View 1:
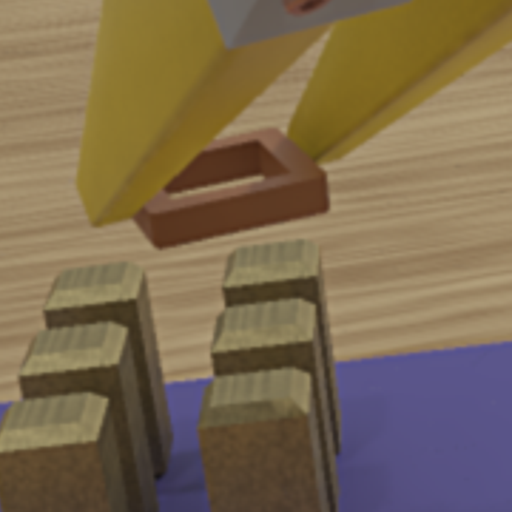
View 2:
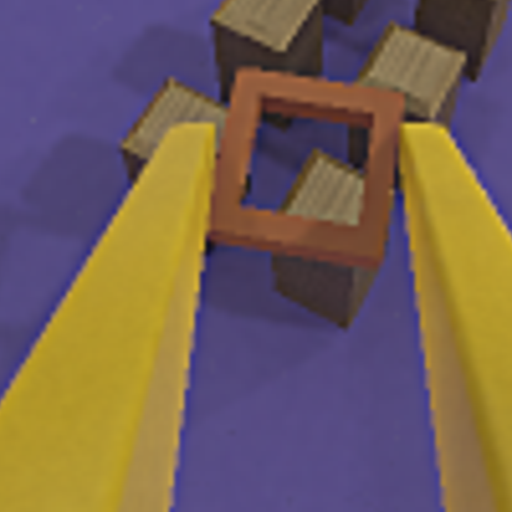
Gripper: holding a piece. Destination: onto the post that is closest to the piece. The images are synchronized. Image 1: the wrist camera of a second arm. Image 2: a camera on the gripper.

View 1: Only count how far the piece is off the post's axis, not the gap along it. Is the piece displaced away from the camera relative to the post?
No
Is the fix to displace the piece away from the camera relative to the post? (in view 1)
Yes
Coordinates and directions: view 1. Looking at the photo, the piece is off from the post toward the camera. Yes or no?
Yes
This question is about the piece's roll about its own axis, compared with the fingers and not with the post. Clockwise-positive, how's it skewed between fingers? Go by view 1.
+10.0°
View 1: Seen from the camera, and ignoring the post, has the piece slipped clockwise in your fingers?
Yes
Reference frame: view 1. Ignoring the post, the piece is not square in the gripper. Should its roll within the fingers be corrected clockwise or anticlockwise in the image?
Anticlockwise
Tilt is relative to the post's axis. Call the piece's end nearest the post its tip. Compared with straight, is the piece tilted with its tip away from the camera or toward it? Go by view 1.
It's tilted with its tip away from the camera.
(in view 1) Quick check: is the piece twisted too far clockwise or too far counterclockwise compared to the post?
counterclockwise
